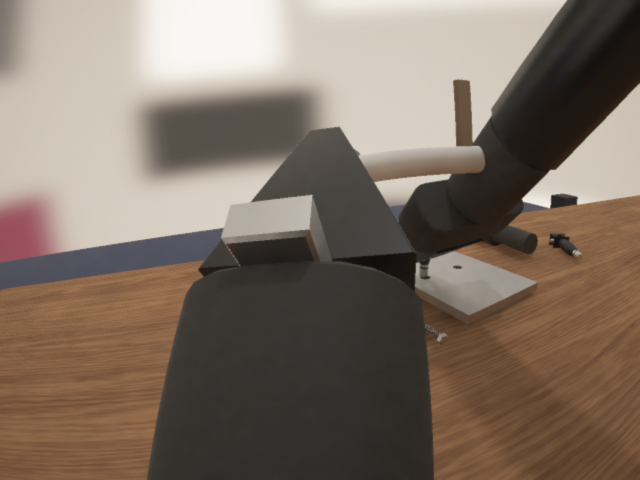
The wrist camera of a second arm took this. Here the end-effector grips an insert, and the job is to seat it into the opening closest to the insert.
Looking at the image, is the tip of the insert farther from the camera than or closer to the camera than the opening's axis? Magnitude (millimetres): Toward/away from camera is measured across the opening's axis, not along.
2.7 mm farther
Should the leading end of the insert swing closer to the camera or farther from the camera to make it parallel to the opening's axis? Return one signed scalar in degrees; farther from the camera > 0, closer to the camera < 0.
-3
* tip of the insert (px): (423, 275)
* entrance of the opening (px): (425, 277)
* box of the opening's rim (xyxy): [420, 275, 430, 279]
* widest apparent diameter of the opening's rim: 10 px
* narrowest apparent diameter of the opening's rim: 4 px
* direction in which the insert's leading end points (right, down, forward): [0.04, 0.94, 0.33]
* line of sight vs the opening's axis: 67°
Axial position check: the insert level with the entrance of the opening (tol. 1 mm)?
yes
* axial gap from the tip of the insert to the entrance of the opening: 0.3 mm
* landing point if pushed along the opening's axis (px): (423, 276)
